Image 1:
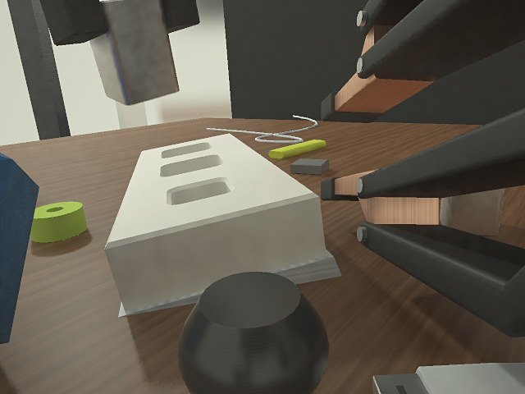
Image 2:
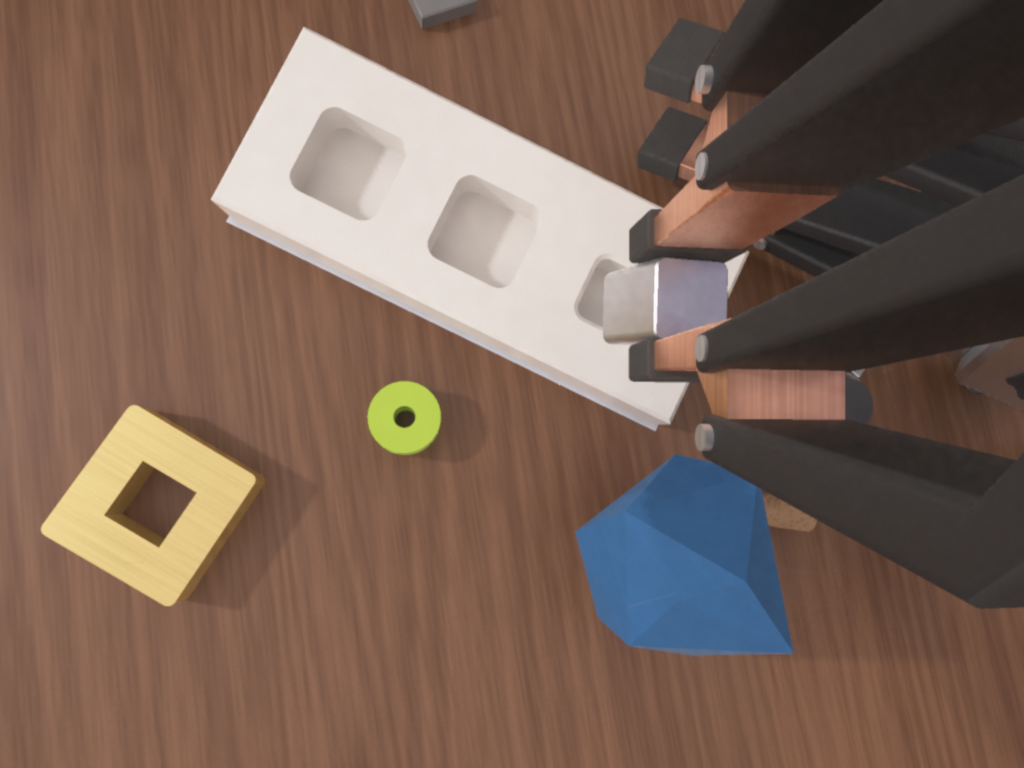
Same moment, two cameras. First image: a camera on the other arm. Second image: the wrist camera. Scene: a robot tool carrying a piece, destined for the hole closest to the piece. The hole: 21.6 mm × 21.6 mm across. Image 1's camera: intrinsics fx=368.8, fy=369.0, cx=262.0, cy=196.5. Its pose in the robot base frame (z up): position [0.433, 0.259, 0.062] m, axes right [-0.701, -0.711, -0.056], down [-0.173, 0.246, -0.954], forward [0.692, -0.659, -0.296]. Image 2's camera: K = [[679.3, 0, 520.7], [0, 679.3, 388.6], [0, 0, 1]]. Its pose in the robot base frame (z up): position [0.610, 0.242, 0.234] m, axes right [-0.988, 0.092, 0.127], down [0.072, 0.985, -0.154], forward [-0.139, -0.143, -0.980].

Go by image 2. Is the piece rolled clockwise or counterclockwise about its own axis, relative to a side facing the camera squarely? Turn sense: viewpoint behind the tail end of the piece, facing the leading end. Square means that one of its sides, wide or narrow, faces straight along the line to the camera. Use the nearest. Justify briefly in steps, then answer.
Across its leading end, its midline runs from [634, 345] to [636, 274]
Square to the camera, that would run from [640, 344] to [630, 274]
So it's rolled about 11° clockwise
=> clockwise
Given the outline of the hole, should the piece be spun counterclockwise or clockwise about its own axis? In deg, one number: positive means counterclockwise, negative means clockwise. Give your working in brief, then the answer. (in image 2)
Across its leading end, its midline runs from [634, 345] to [636, 274]
Matched to the hole, that would run from [620, 341] to [649, 278]
So it's rolled about 25° counterclockwise
=> -25
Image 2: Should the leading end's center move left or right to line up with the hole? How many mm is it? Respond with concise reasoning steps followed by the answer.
Leading end at [635, 309], hole at [618, 297]
Gap along the axis ≈ 36.9 mm
Pushed straight in, it lands at [607, 329]
Its miss has a component of 11.3 px left
Scale that way ≈ 3.03 px/mm
Offset = 11.3 / 3.03 = 3.7 mm
=> right, 3.7 mm
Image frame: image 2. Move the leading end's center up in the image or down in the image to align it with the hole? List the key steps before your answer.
Leading end at [635, 309], hole at [618, 297]
Gap along the axis ≈ 36.9 mm
Pushed straight in, it lands at [607, 329]
Its miss has a component of 31.7 px down in the image
Scale that way ≈ 3.05 px/mm
Offset = 31.7 / 3.05 = 10.4 mm
=> up
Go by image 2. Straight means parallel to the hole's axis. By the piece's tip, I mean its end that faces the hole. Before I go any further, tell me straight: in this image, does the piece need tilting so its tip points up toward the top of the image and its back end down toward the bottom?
No
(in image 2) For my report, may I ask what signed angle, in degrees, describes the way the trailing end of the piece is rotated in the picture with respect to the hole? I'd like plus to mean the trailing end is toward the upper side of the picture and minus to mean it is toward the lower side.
-5°
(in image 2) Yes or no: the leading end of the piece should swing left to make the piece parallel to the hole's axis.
no
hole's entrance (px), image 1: [199, 189]
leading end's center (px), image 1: [143, 93]
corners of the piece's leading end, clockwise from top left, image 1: [104, 96], [155, 82], [182, 91], [127, 107]
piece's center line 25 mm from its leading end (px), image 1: [122, 10]
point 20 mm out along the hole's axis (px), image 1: [187, 137]
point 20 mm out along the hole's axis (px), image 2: [633, 284]
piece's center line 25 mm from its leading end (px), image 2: [684, 301]
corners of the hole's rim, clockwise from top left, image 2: [602, 253], [661, 283], [633, 341], [574, 312]
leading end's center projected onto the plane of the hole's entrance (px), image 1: [169, 197]
